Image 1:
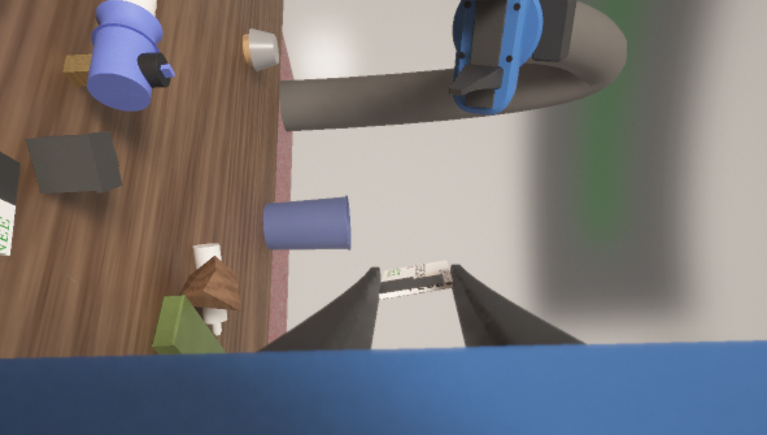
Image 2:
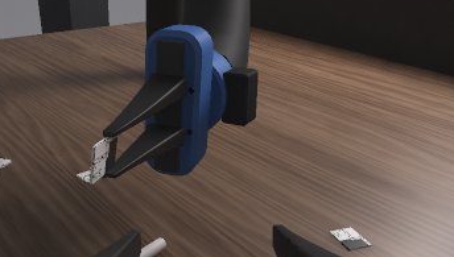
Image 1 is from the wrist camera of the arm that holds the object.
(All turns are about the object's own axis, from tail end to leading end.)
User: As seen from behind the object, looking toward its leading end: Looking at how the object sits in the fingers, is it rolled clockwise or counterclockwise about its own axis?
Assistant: Counterclockwise
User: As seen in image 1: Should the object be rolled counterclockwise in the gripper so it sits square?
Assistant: No
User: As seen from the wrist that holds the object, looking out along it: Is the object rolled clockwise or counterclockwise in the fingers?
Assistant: Counterclockwise
